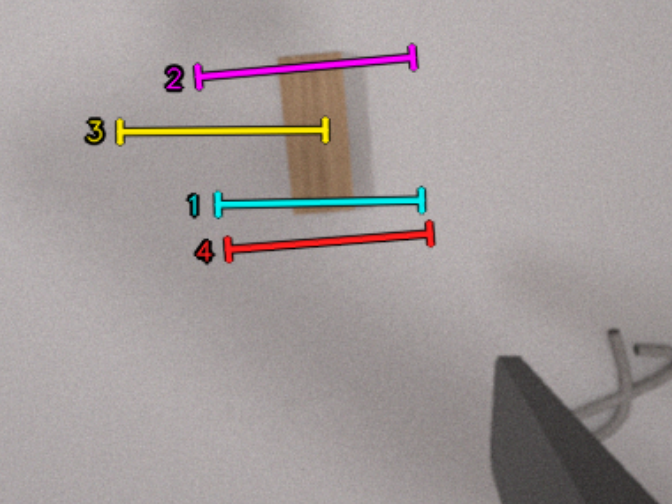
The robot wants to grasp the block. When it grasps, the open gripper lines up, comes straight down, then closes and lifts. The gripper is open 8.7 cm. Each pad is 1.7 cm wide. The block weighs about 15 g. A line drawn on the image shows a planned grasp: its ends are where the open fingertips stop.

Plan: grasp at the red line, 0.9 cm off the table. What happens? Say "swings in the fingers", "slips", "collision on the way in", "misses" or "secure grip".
misses
